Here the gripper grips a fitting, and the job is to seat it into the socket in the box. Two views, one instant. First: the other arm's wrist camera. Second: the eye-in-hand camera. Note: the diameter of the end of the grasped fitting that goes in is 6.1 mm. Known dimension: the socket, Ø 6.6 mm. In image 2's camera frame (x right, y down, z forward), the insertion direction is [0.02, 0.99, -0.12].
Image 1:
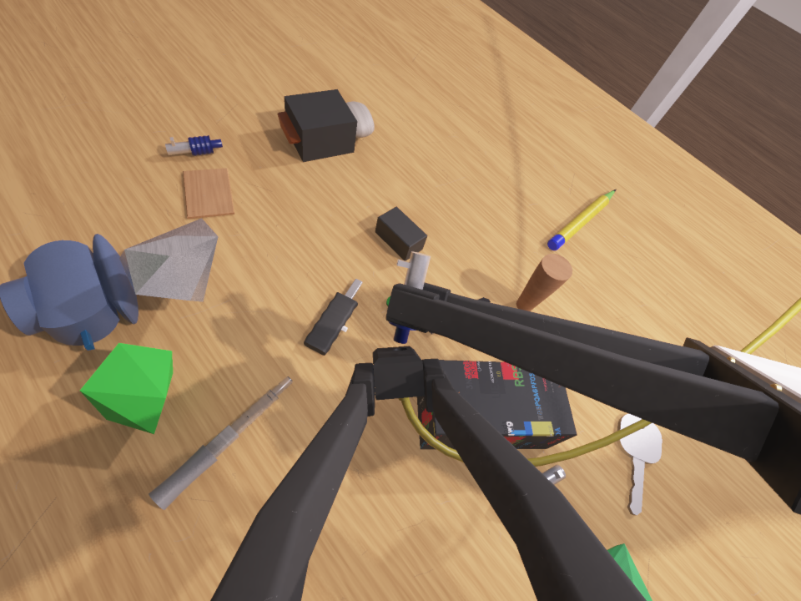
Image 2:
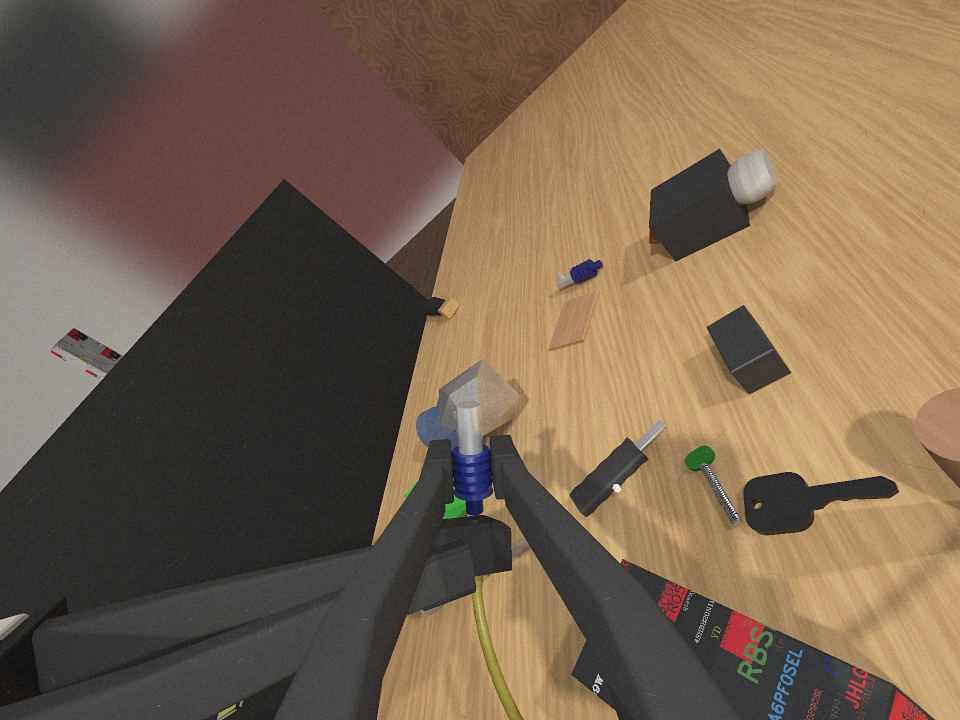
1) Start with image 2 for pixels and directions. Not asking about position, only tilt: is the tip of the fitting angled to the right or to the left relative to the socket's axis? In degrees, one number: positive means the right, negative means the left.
2
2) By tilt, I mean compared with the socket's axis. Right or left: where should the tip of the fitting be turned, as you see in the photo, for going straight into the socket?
left
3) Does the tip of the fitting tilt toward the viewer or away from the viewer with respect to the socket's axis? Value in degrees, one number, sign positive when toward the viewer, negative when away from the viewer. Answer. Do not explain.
-19
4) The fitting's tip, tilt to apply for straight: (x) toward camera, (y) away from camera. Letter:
x
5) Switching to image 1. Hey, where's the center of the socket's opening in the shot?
(400, 349)
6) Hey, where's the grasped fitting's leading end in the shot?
(399, 341)
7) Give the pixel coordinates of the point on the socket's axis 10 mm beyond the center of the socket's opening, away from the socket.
(398, 326)
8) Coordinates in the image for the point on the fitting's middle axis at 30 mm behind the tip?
(416, 274)
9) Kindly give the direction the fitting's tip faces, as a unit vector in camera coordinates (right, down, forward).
[-0.23, 0.95, 0.20]
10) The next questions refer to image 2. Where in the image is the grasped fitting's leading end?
(474, 511)
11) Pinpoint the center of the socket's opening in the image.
(474, 521)
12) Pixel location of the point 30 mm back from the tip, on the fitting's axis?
(469, 429)
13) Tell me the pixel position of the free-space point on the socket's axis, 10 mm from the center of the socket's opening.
(474, 492)
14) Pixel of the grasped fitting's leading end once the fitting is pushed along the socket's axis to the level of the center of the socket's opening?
(475, 521)
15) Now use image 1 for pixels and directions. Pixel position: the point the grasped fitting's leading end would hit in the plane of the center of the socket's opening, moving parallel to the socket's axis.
(400, 349)
